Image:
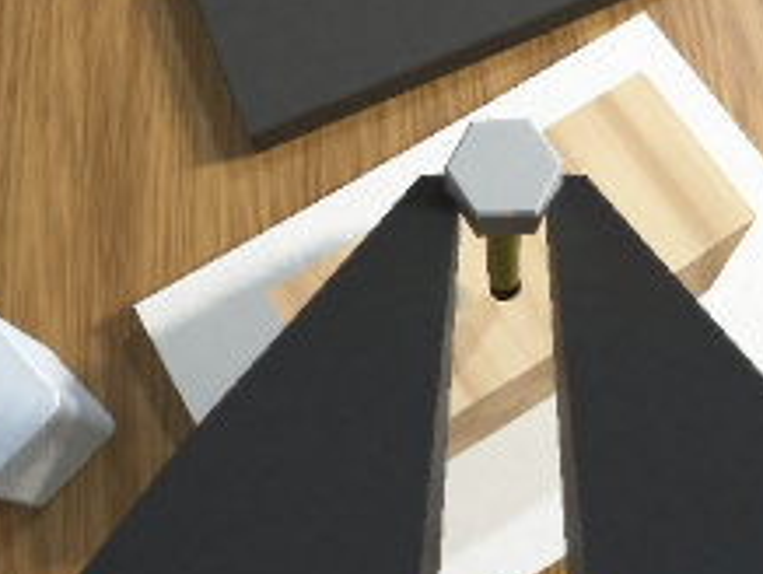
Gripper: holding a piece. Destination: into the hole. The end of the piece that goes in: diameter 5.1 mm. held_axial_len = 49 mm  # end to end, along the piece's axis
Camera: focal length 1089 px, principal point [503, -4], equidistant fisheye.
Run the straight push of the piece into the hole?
Yes. It's lined up and straight, so push it straight in.
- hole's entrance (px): [503, 285]
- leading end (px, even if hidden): [503, 276]
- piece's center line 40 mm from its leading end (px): [503, 192]
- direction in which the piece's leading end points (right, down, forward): [0.00, 0.50, 0.86]
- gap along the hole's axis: 5 mm
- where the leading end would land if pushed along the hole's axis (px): [503, 285]
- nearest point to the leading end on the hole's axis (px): [503, 276]
